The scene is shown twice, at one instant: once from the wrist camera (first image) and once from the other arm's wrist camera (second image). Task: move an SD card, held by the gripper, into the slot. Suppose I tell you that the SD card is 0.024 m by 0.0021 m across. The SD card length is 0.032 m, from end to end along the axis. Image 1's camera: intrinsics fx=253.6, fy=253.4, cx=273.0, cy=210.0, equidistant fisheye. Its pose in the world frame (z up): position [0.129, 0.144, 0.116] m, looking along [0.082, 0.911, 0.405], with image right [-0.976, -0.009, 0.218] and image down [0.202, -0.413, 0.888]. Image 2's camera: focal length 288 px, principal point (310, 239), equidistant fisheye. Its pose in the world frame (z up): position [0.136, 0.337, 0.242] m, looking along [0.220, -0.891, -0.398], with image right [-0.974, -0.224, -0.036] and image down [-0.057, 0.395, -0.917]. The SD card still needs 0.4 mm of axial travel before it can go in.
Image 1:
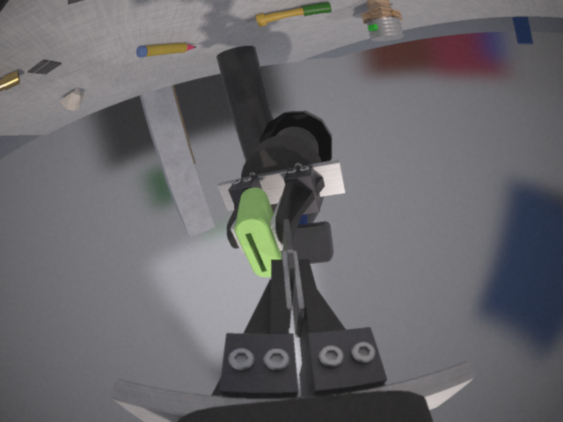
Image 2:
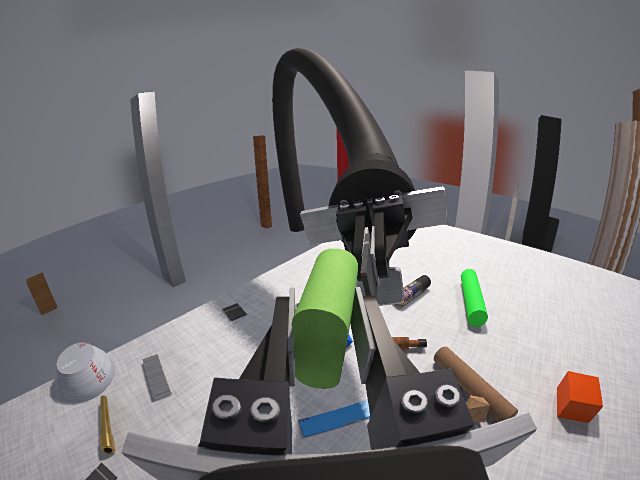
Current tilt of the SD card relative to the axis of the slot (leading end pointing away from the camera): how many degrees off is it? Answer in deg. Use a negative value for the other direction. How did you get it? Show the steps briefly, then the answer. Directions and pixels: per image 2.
Leading end at (368, 298)
20 mm back along its center line: (370, 269)
If it were straight, that would be at (371, 269)
The difference has a component of 0.1 px nearer to the camera
At about 1.89 px/mm, that's 0.1 / 1.89 = 0.1 mm
Its tail end leans asin(0.1 / 20) = 0° that way
Final answer: 0
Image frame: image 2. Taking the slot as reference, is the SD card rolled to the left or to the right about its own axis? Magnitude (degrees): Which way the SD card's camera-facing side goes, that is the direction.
Left, 17°
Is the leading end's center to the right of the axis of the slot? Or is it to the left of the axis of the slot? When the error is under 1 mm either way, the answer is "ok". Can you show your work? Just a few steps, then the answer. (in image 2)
Leading end at (368, 298), slot at (329, 286)
Gap along the axis ≈ 0.4 mm
Pushed straight in, it lands at (368, 298)
Its miss has a component of 40.5 px to the right
Scale that way ≈ 2.61 px/mm
Offset = 40.5 / 2.61 = 15.5 mm
Final answer: Right
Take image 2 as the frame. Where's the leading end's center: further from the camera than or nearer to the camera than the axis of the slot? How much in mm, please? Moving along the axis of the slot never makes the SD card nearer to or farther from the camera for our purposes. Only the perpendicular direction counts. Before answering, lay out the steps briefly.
Leading end at (368, 298), slot at (329, 286)
Gap along the axis ≈ 0.4 mm
Pushed straight in, it lands at (368, 298)
Its miss has a component of 5.4 px further from the camera
Scale that way ≈ 2.03 px/mm
Offset = 5.4 / 2.03 = 2.7 mm
Final answer: Further, 2.7 mm
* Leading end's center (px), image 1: (285, 240)
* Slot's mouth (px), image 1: (256, 253)
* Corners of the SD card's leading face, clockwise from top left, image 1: (284, 218), (288, 218), (286, 260), (282, 260)
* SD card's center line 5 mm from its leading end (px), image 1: (286, 247)
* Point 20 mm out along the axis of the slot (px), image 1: (255, 283)
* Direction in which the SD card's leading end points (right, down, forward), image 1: [-0.02, -0.49, 0.87]
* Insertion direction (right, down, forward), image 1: [-0.03, -0.48, 0.88]
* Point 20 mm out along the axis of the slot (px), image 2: (337, 259)
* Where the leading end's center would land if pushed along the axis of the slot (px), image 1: (285, 240)
